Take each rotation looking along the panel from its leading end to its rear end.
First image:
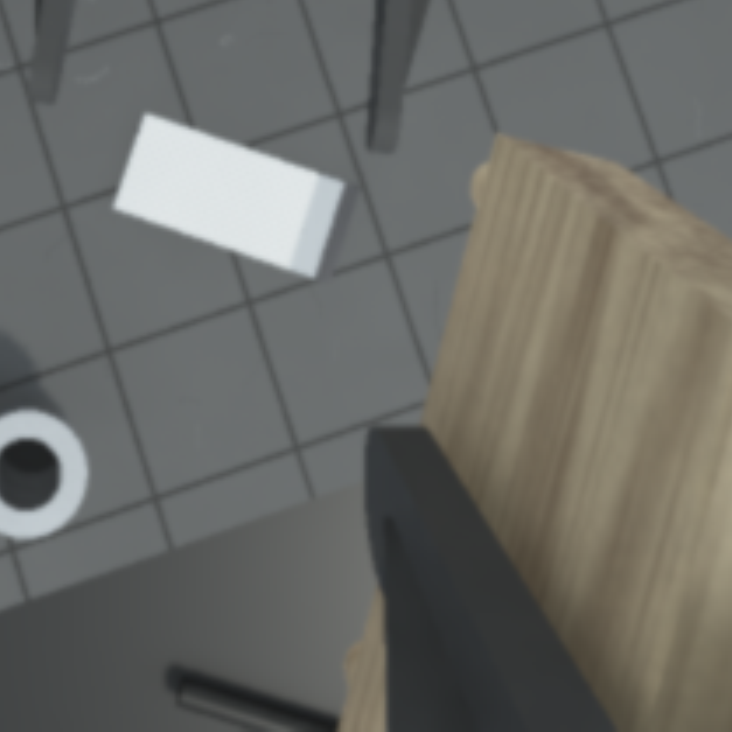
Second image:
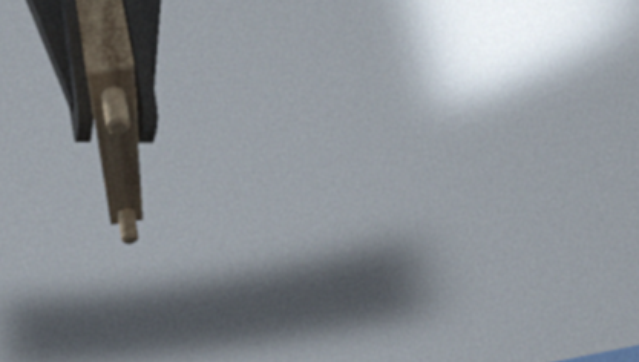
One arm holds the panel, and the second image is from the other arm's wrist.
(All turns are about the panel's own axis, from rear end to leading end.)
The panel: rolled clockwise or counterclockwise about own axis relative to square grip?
Counterclockwise

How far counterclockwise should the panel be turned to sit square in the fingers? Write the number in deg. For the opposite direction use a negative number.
-13.8
